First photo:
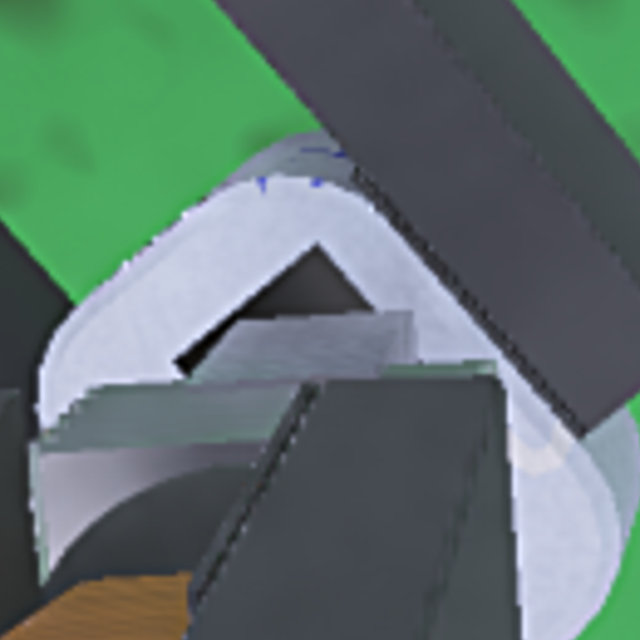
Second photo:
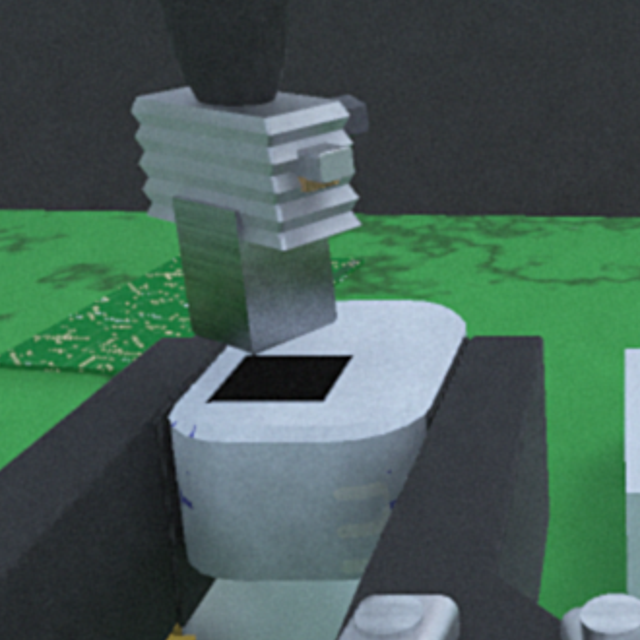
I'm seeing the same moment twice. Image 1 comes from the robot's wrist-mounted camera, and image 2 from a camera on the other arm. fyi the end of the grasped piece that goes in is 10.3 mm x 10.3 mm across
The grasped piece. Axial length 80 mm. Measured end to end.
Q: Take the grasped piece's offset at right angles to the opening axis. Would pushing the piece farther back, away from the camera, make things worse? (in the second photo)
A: Yes

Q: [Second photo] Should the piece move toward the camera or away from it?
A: toward

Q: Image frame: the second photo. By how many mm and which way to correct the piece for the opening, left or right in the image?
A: 1 mm right

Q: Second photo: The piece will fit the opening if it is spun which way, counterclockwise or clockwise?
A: counterclockwise
